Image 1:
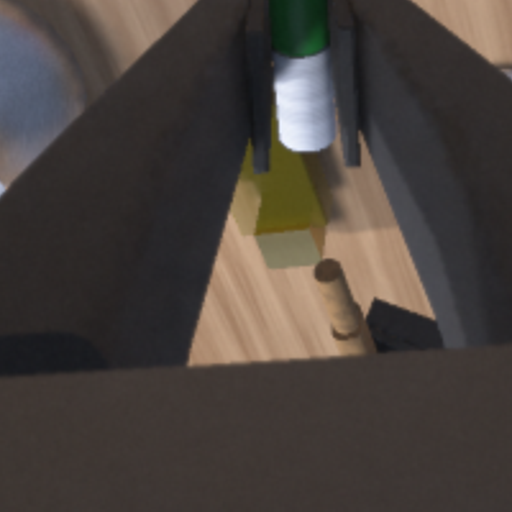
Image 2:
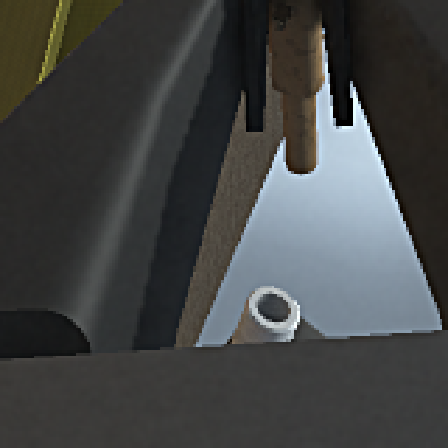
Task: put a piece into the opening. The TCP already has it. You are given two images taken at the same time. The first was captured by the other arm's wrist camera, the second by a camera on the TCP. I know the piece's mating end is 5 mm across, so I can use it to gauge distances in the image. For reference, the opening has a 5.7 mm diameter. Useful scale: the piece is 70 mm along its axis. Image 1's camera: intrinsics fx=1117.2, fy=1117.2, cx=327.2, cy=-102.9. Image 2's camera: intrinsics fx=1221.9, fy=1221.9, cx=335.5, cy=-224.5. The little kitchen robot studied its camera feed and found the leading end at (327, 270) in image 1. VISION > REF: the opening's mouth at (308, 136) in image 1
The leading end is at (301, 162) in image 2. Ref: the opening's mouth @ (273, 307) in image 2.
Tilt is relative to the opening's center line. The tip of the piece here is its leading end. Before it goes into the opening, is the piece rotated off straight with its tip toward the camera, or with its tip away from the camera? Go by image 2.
It's rotated with its tip away from the camera.
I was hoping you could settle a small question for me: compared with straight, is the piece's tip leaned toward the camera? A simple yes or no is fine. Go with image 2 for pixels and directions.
No
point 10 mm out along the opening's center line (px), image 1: (313, 190)
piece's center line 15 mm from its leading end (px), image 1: (346, 320)
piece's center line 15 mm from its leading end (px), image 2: (297, 83)
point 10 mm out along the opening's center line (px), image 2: (291, 261)
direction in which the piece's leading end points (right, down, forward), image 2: [0.02, 0.90, 0.44]
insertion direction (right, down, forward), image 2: [-0.29, 0.88, 0.38]
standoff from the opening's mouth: 29 mm
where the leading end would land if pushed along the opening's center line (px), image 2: (250, 300)
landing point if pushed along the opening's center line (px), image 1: (315, 123)
